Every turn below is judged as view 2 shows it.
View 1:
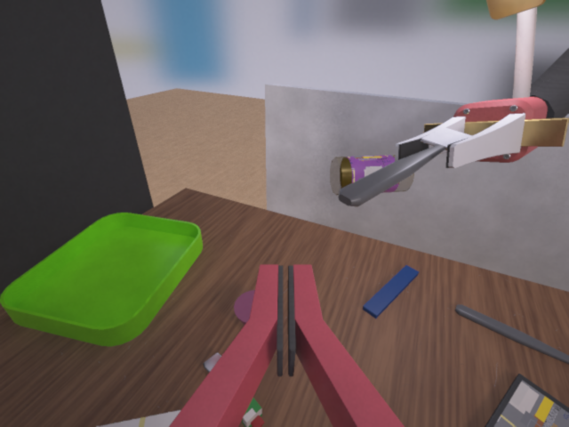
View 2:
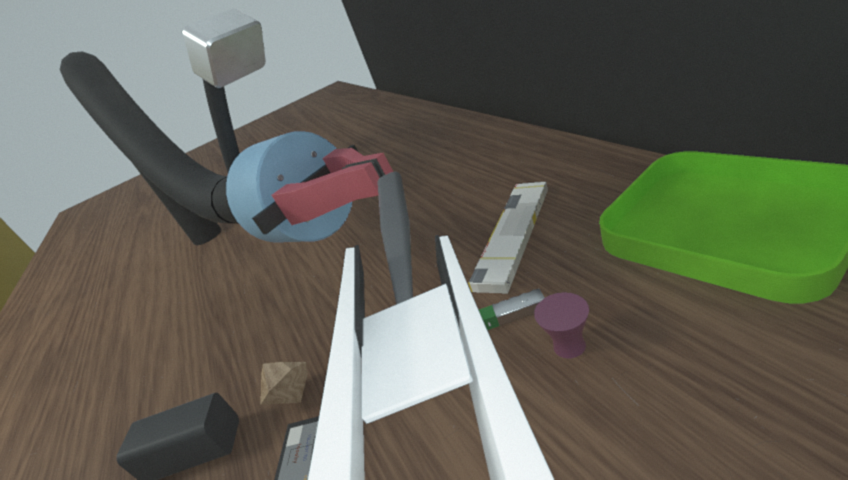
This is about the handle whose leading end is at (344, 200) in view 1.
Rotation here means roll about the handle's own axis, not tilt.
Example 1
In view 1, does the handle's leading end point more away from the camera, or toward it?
toward

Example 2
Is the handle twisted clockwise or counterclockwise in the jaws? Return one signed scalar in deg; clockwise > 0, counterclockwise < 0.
-19

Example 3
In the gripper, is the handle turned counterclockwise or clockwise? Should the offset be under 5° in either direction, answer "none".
counterclockwise
